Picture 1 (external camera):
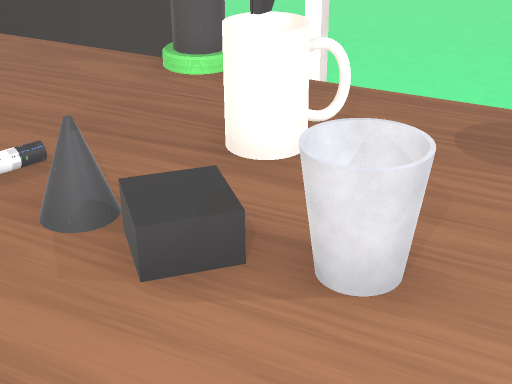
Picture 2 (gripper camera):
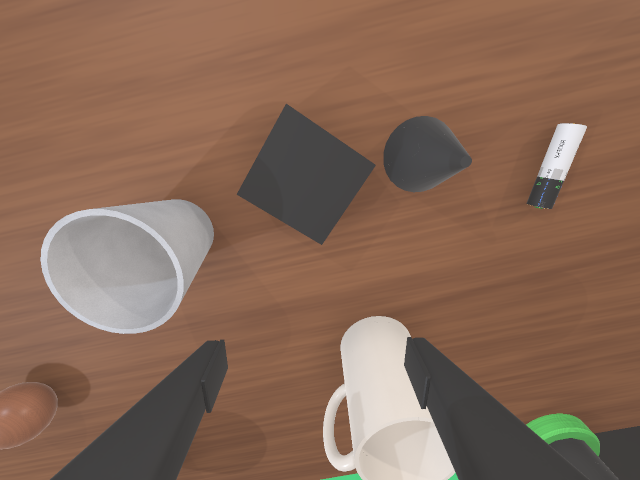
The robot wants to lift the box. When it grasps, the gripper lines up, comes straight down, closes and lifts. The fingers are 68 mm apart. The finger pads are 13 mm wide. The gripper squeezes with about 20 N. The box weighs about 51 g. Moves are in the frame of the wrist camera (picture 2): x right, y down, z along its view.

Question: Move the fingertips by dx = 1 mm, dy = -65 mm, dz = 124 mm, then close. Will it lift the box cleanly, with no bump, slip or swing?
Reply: No

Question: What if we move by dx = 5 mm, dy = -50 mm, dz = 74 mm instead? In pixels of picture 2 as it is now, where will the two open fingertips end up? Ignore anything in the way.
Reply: (272, 229) and (378, 228)

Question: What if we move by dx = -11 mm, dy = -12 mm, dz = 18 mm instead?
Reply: (214, 310) and (367, 309)

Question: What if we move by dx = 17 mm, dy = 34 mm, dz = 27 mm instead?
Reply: (280, 401) and (423, 398)
